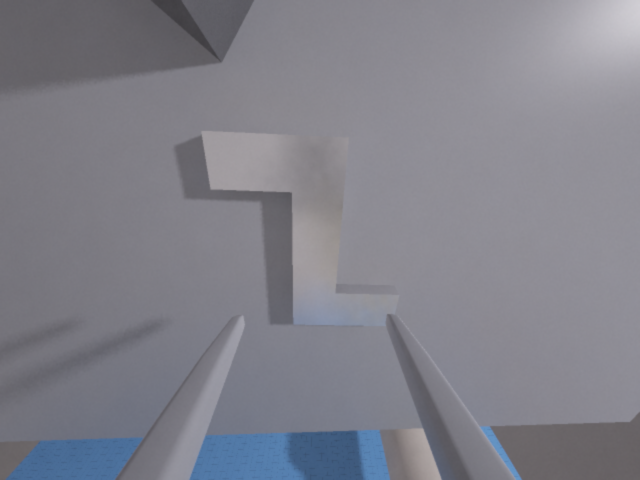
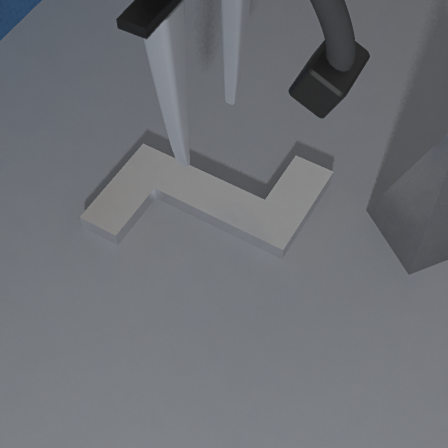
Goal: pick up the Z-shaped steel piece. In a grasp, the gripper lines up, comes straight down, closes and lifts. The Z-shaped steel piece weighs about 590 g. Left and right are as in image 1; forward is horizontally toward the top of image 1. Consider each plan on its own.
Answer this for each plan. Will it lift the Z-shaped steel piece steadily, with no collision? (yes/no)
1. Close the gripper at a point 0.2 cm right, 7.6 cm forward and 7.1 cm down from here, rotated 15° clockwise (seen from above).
no
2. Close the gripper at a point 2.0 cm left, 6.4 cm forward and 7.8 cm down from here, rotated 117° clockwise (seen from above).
no
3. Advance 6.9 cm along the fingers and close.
yes
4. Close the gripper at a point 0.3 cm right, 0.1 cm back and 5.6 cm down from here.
no
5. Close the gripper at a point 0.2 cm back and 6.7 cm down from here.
yes
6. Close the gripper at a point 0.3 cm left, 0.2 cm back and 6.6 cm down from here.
yes
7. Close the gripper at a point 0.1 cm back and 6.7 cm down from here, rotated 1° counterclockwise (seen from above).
yes
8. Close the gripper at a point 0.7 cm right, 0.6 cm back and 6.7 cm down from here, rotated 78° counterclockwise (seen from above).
no
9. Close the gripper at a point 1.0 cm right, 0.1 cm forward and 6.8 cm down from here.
yes
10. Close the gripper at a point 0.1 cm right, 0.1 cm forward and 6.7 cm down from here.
yes
